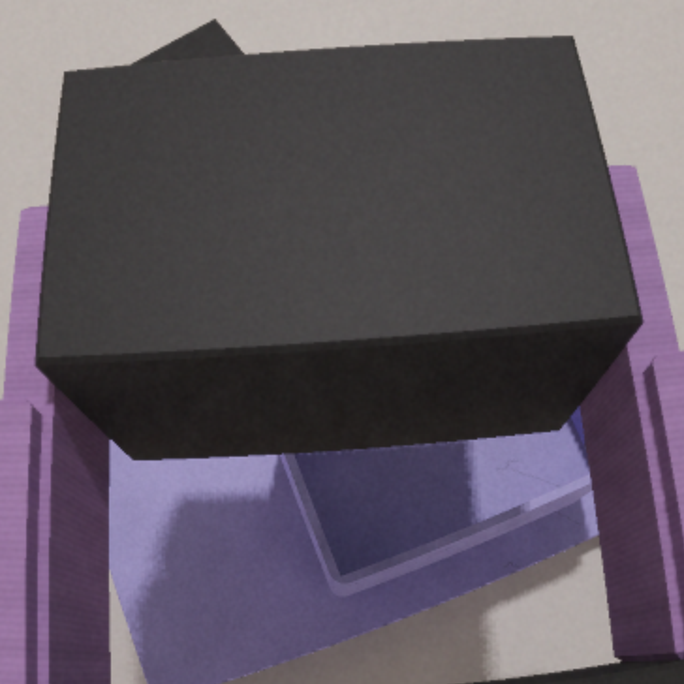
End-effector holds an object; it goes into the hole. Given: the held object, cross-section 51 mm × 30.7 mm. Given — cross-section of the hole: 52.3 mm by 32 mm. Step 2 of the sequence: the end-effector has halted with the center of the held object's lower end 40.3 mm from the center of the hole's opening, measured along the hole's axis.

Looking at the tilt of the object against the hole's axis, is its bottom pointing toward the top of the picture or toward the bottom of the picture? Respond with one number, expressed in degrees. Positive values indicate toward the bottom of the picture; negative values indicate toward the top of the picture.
1

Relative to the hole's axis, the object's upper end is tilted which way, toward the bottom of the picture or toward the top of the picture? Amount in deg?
1° up

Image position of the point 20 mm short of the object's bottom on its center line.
(333, 261)

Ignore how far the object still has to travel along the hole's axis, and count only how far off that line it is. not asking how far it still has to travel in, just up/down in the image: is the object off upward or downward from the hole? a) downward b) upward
b

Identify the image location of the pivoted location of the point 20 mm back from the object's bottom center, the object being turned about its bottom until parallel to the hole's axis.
(339, 262)

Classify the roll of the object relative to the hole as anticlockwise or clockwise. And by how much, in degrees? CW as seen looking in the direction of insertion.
17° clockwise

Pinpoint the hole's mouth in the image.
(453, 429)

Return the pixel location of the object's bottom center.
(338, 330)

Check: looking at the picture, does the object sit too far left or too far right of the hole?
Too far left

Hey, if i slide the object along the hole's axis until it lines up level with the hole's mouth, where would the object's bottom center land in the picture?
(337, 414)

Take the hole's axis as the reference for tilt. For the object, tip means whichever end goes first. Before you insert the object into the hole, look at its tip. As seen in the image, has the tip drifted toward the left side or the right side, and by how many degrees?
The right side, 2 degrees

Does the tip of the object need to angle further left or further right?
Further left

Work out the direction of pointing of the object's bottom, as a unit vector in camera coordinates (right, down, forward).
[0.03, 0.47, 0.88]
